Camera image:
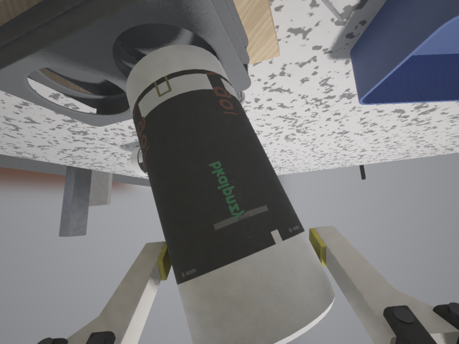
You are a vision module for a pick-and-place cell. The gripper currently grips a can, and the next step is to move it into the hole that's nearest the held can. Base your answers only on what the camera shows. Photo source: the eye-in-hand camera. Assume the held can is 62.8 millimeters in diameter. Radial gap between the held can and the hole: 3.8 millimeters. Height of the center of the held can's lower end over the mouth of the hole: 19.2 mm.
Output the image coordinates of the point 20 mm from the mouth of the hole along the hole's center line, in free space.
(169, 94)
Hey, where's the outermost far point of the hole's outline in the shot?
(170, 95)
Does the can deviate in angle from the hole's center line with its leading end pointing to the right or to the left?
left
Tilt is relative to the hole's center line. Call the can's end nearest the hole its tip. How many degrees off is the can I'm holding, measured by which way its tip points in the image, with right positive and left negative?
-16°
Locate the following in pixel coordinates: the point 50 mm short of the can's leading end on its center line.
(202, 152)
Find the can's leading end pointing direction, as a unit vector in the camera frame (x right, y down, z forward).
[-0.36, -0.87, 0.35]
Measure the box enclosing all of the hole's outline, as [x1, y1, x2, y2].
[112, 25, 220, 96]
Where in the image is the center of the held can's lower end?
(178, 88)
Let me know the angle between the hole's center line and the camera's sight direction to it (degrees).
53 deg
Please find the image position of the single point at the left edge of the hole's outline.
(113, 61)
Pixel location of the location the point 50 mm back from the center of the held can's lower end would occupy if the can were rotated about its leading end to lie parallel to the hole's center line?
(177, 162)
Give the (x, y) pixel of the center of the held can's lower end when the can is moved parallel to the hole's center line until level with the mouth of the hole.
(178, 62)
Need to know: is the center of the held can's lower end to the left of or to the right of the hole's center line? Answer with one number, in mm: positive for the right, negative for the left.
5.6
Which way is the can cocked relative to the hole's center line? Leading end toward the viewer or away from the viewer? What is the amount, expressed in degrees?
away, 14 deg
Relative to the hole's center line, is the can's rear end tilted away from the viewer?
no
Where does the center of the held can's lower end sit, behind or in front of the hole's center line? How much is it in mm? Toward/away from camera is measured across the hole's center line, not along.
in front, 7.7 mm
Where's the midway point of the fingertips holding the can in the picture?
(240, 243)
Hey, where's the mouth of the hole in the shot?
(169, 68)
